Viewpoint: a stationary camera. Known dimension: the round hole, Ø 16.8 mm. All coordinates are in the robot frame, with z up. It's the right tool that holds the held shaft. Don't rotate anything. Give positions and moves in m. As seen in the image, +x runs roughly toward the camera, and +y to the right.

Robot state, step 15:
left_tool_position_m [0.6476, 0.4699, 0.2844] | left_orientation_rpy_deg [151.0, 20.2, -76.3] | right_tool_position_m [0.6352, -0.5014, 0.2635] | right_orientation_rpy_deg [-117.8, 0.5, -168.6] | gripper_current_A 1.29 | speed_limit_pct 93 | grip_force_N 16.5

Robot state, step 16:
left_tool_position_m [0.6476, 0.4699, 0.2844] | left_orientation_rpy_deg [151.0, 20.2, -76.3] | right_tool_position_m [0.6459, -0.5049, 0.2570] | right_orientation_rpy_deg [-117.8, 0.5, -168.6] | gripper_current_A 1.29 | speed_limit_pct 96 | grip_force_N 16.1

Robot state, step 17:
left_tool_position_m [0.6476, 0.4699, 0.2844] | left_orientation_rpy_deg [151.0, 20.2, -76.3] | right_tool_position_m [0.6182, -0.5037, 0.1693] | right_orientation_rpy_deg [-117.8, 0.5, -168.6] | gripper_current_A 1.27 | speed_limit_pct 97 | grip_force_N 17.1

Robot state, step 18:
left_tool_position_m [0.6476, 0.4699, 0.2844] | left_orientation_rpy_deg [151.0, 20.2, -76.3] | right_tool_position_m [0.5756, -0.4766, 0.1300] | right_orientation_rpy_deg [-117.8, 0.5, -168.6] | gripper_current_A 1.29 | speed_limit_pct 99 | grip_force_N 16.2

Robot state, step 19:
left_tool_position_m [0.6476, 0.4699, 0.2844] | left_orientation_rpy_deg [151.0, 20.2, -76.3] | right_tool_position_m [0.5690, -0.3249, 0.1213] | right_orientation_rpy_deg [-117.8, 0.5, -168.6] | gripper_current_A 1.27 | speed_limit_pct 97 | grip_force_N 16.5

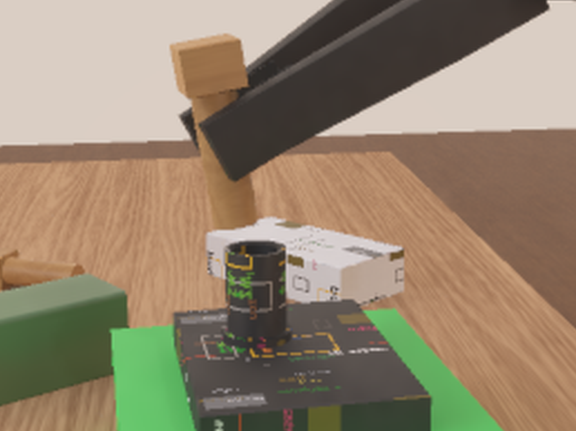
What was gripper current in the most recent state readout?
1.27 A
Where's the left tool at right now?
[0.6476, 0.4699, 0.2844]
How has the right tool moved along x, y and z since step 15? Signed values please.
[-0.0662, 0.1765, -0.1422]
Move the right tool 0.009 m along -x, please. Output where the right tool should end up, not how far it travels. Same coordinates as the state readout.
[0.5600, -0.3249, 0.1213]
